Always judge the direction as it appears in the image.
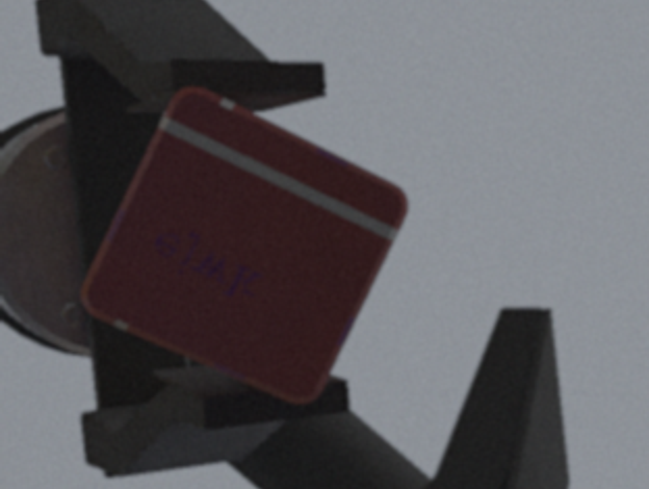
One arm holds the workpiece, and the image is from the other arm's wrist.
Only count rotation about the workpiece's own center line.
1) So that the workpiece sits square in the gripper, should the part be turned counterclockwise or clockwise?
Counterclockwise
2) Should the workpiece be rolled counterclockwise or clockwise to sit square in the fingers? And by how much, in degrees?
29 degrees counterclockwise
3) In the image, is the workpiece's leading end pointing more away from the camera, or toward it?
Toward
